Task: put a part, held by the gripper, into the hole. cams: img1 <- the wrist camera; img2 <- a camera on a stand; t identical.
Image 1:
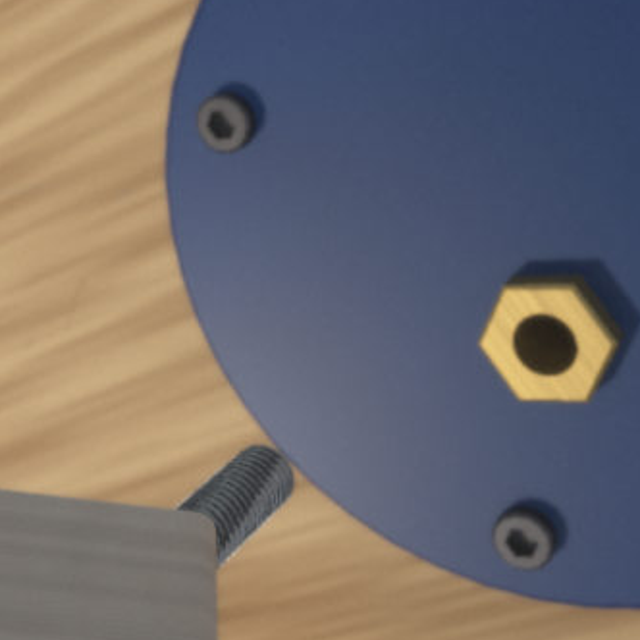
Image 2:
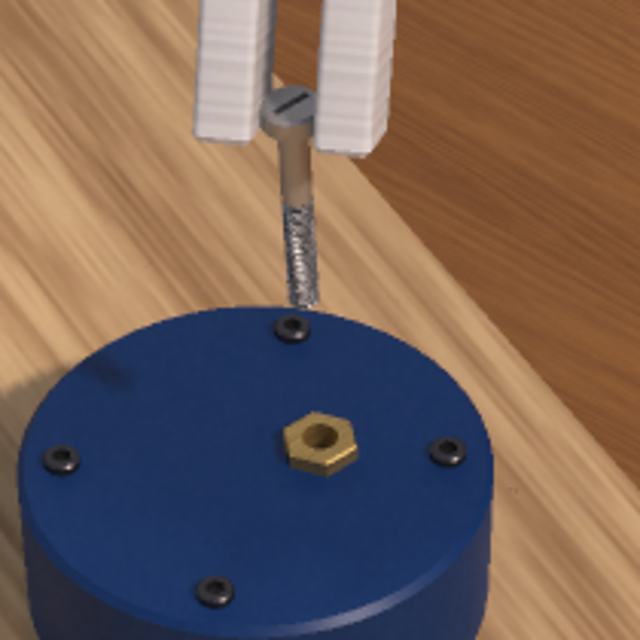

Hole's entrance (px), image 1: (544, 345)
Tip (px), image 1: (265, 474)
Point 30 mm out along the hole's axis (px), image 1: (440, 484)
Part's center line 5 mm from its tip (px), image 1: (236, 501)
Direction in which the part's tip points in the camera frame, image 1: [0.46, -0.18, 0.87]
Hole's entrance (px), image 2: (320, 436)
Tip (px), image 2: (303, 299)
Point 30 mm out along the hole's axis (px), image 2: (319, 298)
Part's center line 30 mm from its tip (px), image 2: (293, 145)
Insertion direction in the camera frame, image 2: [0.00, 0.62, 0.78]
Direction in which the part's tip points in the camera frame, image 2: [0.05, 0.63, 0.78]
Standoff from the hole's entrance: 0.039 m
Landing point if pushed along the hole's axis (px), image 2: (305, 480)
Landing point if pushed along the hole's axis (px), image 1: (436, 302)

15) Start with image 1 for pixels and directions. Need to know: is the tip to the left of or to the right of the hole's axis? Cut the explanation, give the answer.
Left

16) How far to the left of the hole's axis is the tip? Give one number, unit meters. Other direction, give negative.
+0.011

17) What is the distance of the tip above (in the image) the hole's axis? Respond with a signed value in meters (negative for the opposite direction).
+0.002

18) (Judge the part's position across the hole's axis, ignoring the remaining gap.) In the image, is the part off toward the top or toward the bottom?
Top

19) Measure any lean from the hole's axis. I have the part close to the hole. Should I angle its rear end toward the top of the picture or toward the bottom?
Bottom
